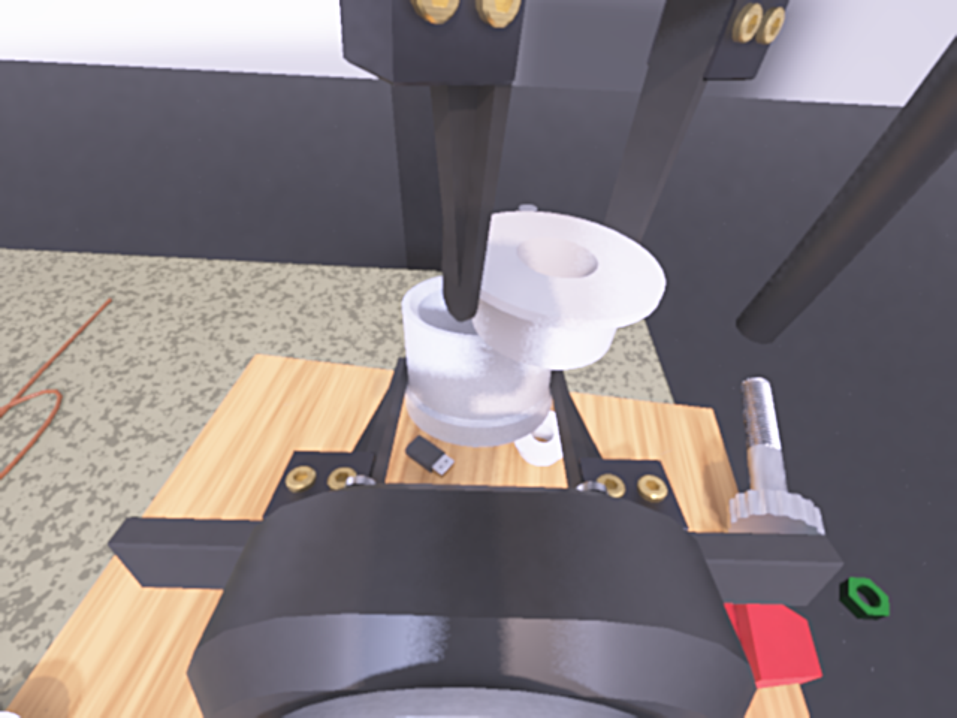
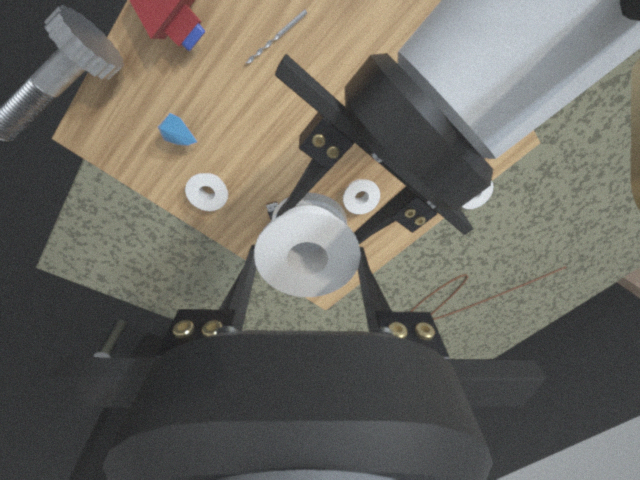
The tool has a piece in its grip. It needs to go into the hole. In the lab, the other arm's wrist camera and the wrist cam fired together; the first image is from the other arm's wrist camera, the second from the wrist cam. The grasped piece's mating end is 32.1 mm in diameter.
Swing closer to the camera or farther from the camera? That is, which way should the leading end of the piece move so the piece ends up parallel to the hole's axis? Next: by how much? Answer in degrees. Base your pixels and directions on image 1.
8.4 deg closer

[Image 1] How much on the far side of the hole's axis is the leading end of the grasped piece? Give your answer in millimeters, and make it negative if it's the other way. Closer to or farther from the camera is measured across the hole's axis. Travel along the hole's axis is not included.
-17.5

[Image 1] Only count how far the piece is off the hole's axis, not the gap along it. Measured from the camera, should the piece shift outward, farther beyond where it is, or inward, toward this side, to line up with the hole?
Outward

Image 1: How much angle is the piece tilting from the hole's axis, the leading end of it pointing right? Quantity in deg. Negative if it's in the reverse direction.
-5.9
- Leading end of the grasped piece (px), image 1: [541, 321]
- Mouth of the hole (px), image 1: [480, 301]
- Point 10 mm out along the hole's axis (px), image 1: [481, 265]
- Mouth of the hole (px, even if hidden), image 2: [307, 264]
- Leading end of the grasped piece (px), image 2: [308, 236]
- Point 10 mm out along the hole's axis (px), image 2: [307, 279]
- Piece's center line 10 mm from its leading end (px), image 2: [307, 249]
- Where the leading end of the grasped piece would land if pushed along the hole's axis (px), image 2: [308, 231]
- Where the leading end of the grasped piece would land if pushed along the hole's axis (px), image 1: [539, 336]
